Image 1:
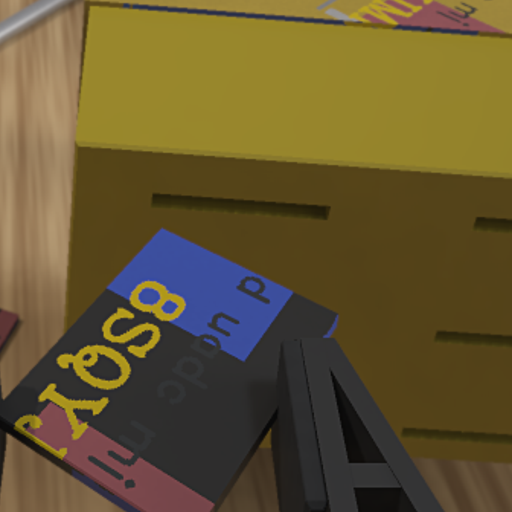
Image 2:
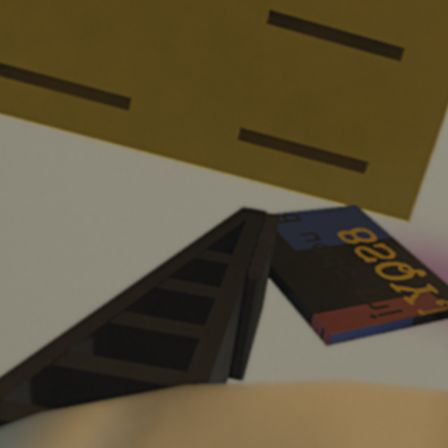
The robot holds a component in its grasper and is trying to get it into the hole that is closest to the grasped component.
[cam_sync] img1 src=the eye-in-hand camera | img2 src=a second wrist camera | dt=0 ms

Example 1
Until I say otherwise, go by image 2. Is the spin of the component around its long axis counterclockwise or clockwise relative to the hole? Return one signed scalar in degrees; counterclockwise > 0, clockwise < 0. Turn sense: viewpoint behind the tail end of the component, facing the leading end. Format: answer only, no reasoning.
5

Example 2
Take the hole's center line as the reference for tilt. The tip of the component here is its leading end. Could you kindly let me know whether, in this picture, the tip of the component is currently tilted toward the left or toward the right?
The tip is tilted toward the left.

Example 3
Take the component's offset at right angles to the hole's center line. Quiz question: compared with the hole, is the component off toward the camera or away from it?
Away from it

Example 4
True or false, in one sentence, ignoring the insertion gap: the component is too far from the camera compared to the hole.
True, it is too far from the camera.

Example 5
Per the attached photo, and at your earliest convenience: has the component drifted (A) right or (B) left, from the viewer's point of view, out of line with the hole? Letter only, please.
A

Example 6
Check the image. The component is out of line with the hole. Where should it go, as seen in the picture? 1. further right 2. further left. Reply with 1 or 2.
2

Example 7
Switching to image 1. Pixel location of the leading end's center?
[246, 274]

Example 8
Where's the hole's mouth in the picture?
[240, 206]

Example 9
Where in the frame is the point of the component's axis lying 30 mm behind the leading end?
[97, 464]

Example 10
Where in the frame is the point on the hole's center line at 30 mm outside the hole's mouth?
[260, 392]

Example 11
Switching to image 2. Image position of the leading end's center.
[294, 216]

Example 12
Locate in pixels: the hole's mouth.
[303, 151]

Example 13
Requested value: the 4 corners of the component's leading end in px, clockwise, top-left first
[229, 217], [355, 204], [353, 214], [227, 229]

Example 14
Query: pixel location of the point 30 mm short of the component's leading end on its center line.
[395, 316]

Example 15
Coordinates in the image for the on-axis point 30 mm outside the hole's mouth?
[285, 227]

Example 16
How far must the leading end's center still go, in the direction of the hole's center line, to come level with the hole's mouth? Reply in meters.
0.0169 m

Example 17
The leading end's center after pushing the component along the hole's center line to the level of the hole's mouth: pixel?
[303, 174]

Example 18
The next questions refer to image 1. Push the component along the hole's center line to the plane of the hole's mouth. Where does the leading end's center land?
[236, 180]

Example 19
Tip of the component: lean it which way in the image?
Left

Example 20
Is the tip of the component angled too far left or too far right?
Too far right
